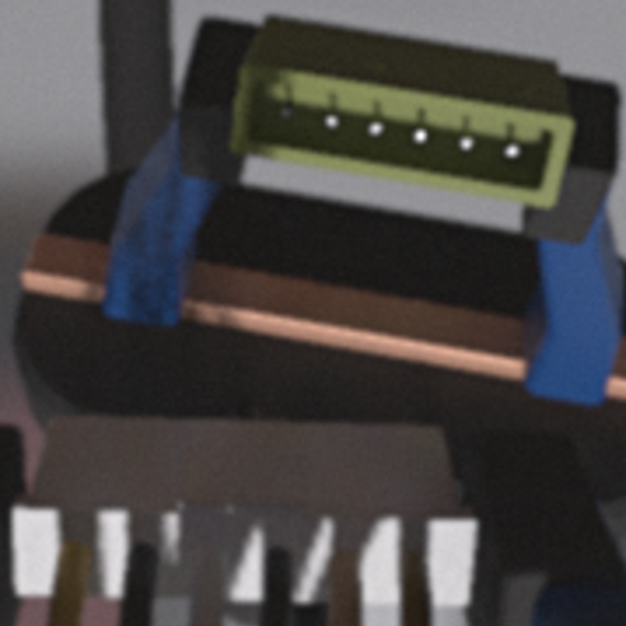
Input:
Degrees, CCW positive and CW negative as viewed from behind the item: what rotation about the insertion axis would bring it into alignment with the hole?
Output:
-6°
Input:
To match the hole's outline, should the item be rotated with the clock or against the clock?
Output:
with
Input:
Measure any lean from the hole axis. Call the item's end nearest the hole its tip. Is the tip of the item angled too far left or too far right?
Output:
Too far left
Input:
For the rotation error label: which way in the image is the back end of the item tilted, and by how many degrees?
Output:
Right, 7°
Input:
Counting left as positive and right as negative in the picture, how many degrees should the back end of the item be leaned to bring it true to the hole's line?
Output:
7°
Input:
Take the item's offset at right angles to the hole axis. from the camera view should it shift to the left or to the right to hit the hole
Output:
to the right
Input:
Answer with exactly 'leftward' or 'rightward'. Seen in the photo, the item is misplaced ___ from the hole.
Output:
leftward
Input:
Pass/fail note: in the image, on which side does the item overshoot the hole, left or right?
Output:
Left
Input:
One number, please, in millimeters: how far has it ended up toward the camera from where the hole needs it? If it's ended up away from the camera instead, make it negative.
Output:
-16.3 mm
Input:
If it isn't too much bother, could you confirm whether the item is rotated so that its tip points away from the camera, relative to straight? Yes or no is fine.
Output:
Yes
